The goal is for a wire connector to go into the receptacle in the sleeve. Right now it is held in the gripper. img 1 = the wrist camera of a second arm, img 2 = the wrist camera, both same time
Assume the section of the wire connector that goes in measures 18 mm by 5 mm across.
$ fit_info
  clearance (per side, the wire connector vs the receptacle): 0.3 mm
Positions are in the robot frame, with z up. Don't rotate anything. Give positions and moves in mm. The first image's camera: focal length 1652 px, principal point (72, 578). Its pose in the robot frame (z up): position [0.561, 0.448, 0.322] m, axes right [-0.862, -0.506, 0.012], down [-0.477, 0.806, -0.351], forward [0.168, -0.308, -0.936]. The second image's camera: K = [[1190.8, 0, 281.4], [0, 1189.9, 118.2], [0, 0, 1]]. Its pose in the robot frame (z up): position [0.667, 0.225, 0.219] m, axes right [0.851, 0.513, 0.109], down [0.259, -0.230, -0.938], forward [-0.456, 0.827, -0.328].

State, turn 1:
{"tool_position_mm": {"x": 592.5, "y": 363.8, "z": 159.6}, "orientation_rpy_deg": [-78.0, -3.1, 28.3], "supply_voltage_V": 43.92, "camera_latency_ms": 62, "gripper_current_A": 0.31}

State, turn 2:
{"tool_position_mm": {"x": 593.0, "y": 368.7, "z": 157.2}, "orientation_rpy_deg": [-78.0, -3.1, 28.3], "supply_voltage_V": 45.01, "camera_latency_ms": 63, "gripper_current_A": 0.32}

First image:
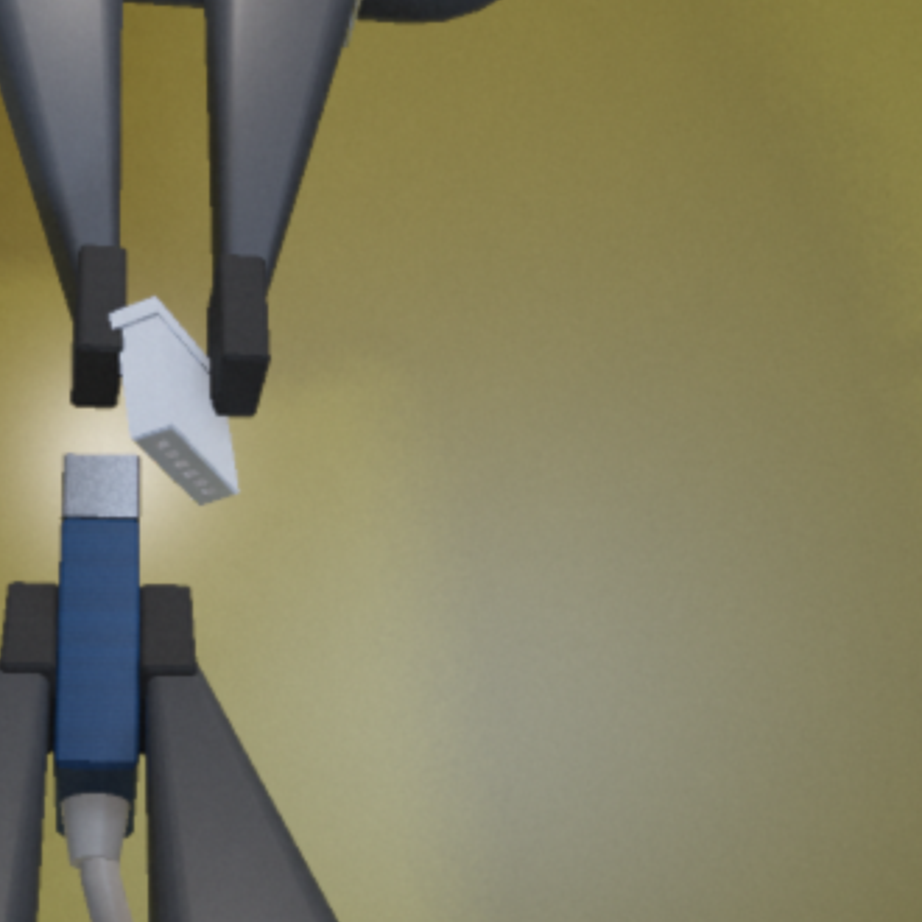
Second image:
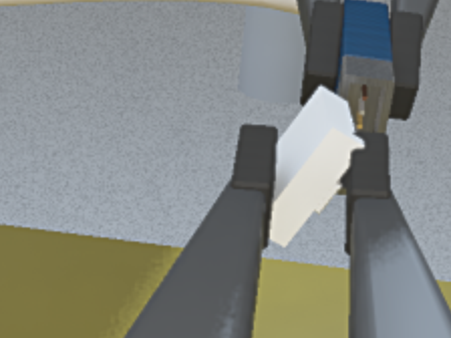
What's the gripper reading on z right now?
157.2 mm

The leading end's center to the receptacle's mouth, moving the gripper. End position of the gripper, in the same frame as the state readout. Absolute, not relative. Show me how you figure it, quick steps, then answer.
Now at {"x": 593.0, "y": 368.7, "z": 157.2}
Move by {"x": 6.0, "y": 8.3, "z": -0.6}
x: 593.0 + 6.0 = 599.0
y: 368.7 + 8.3 = 377.0
z: 157.2 - 0.6 = 156.6
Final answer: {"x": 599.0, "y": 377.0, "z": 156.6}
